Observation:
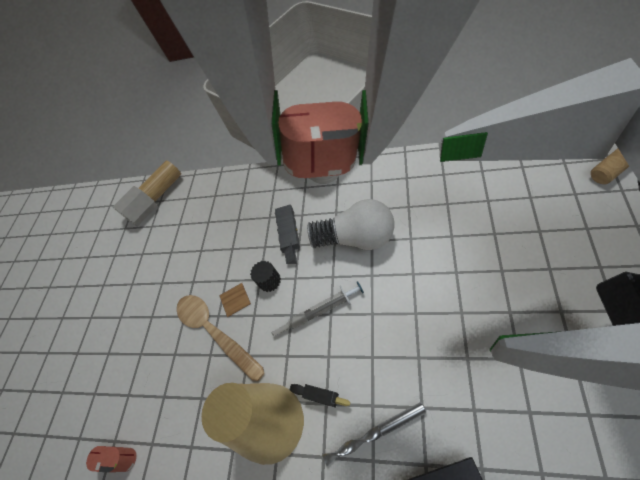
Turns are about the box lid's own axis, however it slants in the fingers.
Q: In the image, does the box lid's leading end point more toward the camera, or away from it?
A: Away
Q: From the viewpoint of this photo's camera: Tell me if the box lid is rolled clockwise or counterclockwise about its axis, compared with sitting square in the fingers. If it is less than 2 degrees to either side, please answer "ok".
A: Counterclockwise
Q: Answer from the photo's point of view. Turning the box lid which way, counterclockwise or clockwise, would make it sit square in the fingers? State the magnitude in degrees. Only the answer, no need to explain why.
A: Clockwise, 7 degrees
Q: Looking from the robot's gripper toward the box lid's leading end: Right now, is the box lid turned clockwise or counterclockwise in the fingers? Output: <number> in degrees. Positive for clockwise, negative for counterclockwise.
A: -7
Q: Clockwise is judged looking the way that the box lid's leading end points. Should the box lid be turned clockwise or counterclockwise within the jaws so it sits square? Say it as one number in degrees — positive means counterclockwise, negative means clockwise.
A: -7
